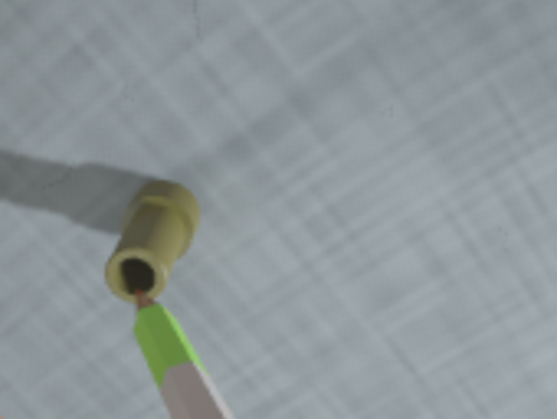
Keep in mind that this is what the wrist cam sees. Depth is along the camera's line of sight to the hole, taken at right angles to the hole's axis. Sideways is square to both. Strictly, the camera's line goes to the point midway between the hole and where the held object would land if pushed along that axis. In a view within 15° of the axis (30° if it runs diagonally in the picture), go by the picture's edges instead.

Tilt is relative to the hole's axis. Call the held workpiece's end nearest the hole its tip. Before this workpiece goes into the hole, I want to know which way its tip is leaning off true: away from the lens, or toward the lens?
Away from the lens
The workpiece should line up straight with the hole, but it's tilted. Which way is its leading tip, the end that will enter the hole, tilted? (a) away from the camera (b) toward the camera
a
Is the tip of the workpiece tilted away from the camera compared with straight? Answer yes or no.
yes
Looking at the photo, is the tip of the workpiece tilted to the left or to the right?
To the left.
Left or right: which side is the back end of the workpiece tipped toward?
Right
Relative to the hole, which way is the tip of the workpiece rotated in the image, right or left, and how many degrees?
Left, 16 degrees
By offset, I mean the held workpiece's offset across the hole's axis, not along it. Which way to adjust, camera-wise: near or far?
Far.
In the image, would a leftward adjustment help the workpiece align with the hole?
Yes
